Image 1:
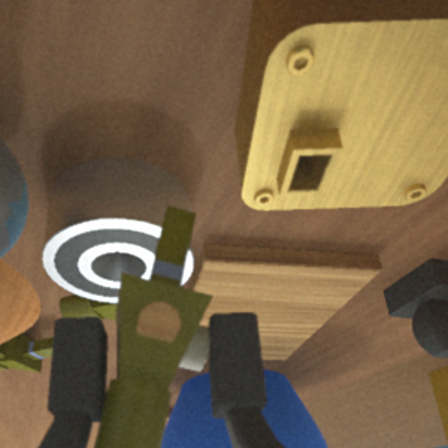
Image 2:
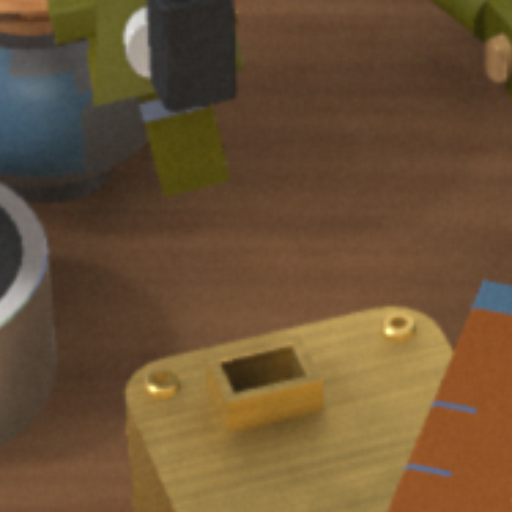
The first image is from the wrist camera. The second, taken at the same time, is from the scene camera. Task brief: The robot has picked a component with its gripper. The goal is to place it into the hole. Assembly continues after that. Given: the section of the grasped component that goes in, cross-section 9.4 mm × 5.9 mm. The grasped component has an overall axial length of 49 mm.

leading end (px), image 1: (177, 220)
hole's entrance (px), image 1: (309, 174)
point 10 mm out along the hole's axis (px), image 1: (316, 211)
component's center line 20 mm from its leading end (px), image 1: (157, 311)
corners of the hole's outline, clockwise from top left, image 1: (299, 156), (332, 155), (317, 190), (288, 191)
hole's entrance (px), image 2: (263, 367)
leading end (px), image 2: (195, 180)
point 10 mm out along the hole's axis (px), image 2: (261, 310)
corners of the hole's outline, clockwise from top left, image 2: (219, 361), (291, 344), (307, 374), (235, 392)
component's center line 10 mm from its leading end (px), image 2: (179, 116)
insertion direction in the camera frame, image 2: [0.02, 0.79, 0.61]
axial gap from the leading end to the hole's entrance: 11 mm
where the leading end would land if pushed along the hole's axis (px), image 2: (198, 241)
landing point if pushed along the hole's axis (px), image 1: (176, 179)

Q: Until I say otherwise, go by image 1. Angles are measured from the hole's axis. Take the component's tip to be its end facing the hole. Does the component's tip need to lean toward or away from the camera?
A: It needs to lean away from the camera.

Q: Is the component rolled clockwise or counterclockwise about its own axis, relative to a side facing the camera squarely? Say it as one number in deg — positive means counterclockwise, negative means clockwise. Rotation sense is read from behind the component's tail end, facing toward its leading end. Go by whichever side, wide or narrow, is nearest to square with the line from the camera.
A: -4

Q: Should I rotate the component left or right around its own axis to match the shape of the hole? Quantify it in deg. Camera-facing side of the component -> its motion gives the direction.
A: 11° left

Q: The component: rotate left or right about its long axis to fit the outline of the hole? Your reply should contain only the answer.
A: left

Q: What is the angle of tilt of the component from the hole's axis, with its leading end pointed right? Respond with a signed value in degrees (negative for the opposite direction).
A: 14

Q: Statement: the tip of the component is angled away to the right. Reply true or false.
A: true

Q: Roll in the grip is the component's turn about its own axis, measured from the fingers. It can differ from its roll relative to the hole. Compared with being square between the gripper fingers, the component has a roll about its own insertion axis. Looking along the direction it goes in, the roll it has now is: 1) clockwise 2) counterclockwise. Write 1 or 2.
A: 1
